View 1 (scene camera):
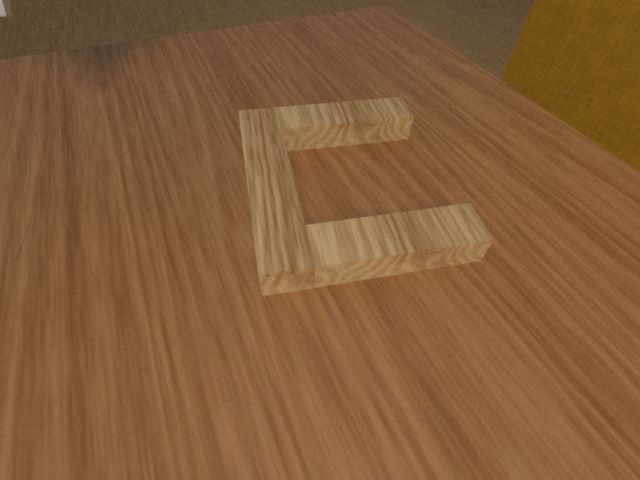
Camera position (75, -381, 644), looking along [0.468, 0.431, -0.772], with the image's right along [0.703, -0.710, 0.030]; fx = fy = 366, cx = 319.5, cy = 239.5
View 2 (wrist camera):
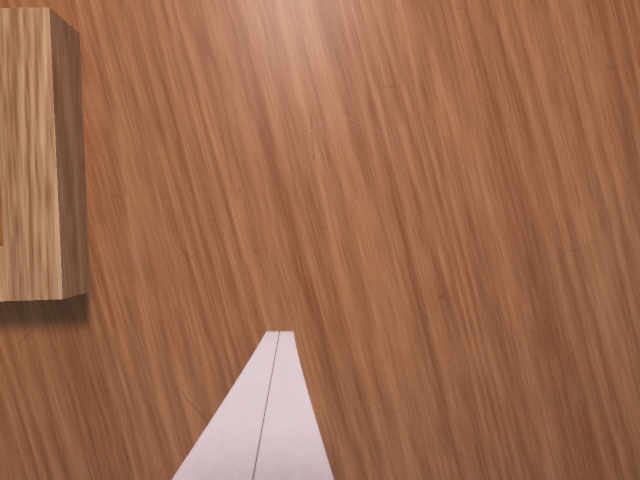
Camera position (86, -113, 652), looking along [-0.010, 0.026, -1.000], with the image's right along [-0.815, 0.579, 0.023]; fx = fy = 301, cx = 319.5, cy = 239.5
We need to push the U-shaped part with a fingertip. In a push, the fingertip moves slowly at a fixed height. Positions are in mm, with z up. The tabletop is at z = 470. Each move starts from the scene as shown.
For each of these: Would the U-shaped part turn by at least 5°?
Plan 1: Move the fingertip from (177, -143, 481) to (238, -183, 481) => Yes.
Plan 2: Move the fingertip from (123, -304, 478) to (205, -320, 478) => Yes.
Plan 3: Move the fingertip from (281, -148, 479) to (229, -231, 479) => No.
